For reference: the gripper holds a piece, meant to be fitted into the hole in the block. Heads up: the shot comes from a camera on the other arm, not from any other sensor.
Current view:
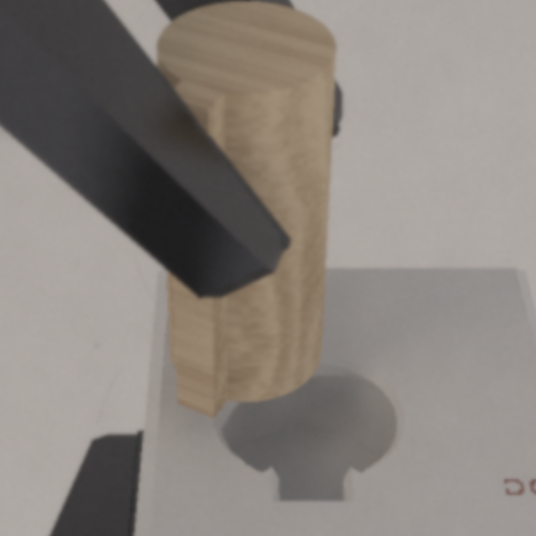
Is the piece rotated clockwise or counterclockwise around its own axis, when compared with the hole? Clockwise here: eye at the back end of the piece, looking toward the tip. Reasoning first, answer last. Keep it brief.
Across its tip, its midline runs from (180, 324) to (313, 372)
Matched to the hole, that would run from (170, 347) to (321, 348)
So it's rolled about 28° clockwise
=> Clockwise
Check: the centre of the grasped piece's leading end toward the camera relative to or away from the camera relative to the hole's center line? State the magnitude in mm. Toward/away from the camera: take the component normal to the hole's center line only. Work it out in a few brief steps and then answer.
Tip at (245, 348), hole at (308, 414)
Gap along the axis ≈ 3.0 mm
Pushed straight in, it lands at (245, 372)
Its miss has a component of 41.0 px away from the camera
Scale that way ≈ 7.05 px/mm
Offset = 41.0 / 7.05 = 5.8 mm
=> Away, 5.8 mm
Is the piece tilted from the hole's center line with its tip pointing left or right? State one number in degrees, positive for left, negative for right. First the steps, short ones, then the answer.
Tip at (245, 348)
30 mm back along its center line: (246, 73)
If it were straight, that would be at (245, 62)
The difference has a component of 1.6 px right
At about 12.31 px/mm, that's 1.6 / 12.31 = 0.1 mm
Its back end leans asin(0.1 / 30) = 0° that way
=> 0
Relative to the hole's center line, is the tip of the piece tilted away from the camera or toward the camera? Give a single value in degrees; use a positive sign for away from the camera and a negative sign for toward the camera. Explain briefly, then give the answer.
Tip at (245, 348)
30 mm back along its center line: (246, 73)
If it were straight, that would be at (245, 62)
The difference has a component of 10.4 px toward the camera
At about 5.82 px/mm, that's 10.4 / 5.82 = 1.8 mm
Its back end leans asin(1.8 / 30) = 3° that way, so its tip points away from the camera
=> +3
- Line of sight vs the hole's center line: 48°
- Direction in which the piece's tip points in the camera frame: [0.00, 0.78, 0.63]
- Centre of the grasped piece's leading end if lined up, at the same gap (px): (309, 389)
